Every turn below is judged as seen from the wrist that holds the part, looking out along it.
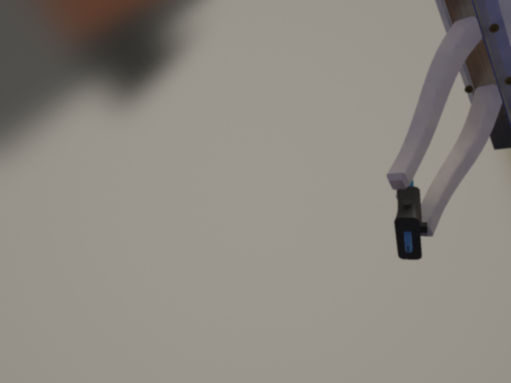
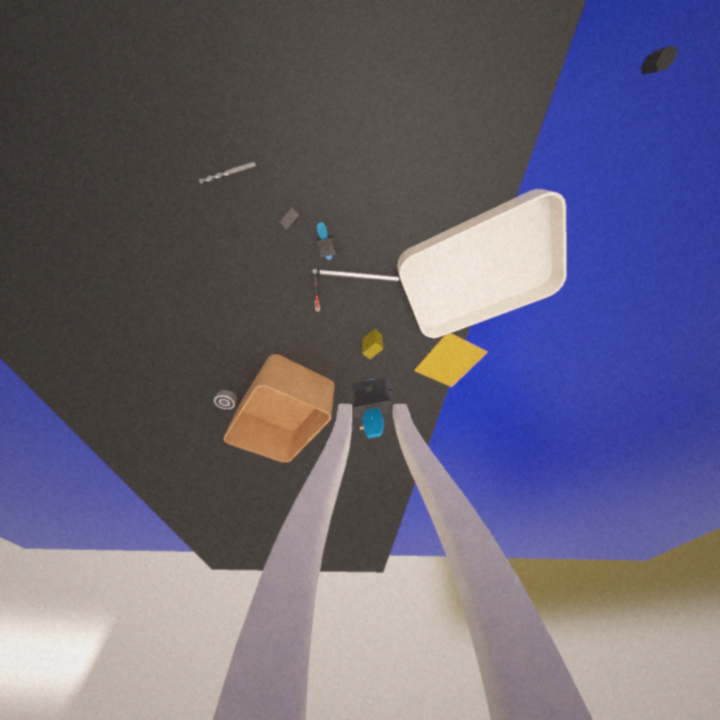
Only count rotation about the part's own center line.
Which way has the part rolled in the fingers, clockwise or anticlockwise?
anticlockwise

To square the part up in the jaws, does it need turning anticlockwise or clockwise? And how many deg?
16° clockwise
